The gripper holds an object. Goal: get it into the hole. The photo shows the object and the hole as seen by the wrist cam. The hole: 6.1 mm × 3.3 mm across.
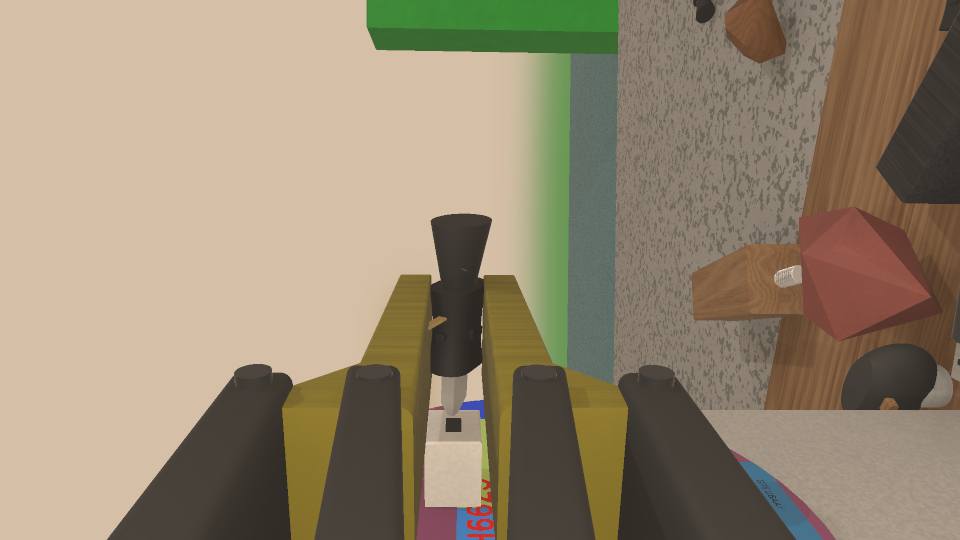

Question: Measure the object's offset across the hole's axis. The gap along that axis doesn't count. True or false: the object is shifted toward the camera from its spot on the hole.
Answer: False
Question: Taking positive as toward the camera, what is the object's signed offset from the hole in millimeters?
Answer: -3.6 mm
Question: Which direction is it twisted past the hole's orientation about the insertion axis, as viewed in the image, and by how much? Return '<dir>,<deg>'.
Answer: clockwise,28
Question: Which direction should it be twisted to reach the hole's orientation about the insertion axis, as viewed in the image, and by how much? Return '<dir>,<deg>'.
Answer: counterclockwise,28
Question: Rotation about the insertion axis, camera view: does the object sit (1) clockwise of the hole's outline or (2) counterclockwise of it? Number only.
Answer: 1
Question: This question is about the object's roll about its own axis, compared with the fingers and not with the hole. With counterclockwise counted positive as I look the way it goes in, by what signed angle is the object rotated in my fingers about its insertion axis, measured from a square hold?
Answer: -28°
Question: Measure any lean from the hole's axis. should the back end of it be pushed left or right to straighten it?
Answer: left
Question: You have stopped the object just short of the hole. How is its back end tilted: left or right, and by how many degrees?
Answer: Right, 2°
